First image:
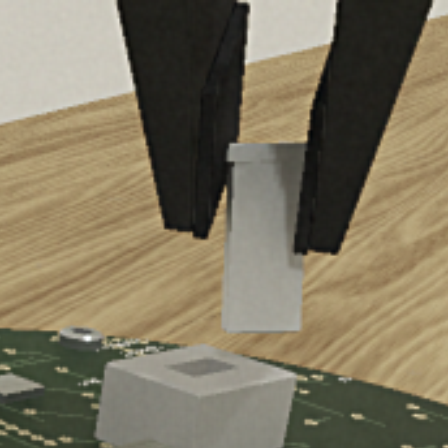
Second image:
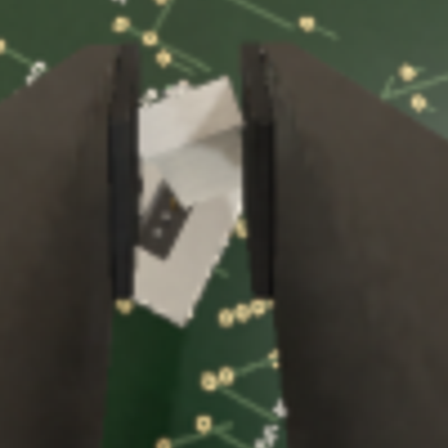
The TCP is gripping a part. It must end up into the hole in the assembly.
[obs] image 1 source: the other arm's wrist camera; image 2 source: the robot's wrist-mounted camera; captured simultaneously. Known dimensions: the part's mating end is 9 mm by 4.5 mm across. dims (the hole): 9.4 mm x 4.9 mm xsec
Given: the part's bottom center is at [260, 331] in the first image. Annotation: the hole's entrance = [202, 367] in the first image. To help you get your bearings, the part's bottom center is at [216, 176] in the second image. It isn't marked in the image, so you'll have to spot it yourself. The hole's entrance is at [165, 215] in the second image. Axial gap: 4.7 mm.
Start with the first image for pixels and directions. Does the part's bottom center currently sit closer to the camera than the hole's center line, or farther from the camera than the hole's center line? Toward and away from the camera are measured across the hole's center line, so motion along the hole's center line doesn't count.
farther
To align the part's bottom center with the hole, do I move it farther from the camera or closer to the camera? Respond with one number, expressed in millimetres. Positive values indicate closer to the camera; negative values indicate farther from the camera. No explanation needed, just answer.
3.0
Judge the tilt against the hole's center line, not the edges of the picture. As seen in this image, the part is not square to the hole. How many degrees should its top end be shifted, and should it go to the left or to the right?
8 degrees, to the right
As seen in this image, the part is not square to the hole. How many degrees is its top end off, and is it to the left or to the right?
8 degrees, to the left
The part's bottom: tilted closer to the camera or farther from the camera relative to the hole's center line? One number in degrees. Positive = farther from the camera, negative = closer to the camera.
-7
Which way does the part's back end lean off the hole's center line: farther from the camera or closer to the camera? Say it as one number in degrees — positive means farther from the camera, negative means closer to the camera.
7
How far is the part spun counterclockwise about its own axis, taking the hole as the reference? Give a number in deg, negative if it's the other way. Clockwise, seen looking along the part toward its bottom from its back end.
-44
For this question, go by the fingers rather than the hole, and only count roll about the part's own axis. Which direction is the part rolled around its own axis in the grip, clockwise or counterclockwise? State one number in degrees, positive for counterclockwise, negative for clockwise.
17
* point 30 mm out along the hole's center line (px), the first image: [245, 119]
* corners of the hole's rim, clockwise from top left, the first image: [163, 366], [209, 357], [240, 367], [194, 377]
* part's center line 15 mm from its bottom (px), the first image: [265, 207]
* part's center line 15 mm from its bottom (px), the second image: [196, 139]
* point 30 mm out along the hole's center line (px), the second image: [158, 177]
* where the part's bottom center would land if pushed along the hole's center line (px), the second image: [215, 182]
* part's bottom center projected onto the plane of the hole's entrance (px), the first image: [253, 368]
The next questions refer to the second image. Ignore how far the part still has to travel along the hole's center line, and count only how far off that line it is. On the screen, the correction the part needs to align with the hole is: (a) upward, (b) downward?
(b) downward
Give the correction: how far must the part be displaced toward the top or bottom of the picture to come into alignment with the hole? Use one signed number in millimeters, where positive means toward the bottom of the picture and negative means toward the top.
+3.7 mm
